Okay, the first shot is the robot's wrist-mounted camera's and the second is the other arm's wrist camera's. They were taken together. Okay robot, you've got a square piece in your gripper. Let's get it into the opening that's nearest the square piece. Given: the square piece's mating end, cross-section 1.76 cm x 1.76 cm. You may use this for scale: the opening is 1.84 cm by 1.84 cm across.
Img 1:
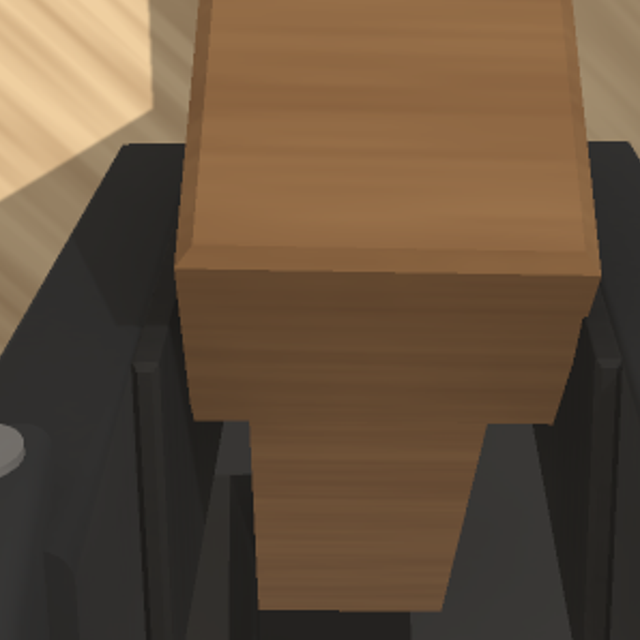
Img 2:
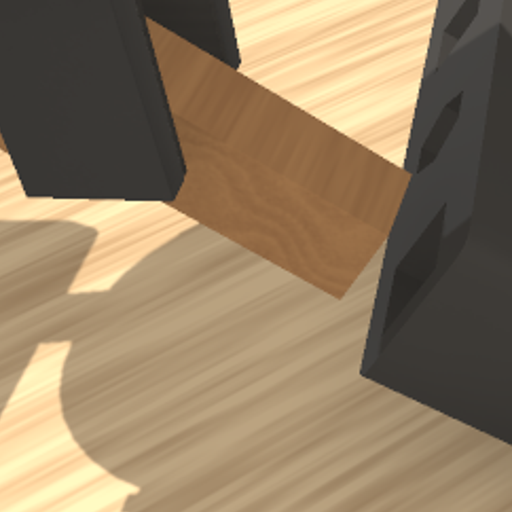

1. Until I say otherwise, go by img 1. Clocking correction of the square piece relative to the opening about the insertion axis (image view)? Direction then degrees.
CCW 3 deg

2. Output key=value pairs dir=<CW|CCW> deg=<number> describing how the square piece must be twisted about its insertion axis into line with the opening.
dir=CCW deg=3

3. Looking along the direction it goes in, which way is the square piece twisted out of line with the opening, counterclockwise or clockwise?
It's twisted 3° clockwise out of line.

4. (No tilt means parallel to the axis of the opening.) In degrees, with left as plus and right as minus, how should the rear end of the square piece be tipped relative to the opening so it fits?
+5°

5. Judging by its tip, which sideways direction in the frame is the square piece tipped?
Left

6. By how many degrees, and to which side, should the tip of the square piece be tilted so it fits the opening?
5° to the right

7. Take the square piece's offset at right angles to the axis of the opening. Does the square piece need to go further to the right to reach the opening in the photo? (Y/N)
N

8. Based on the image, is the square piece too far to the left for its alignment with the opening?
No

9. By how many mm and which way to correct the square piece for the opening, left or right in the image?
4.0 mm left
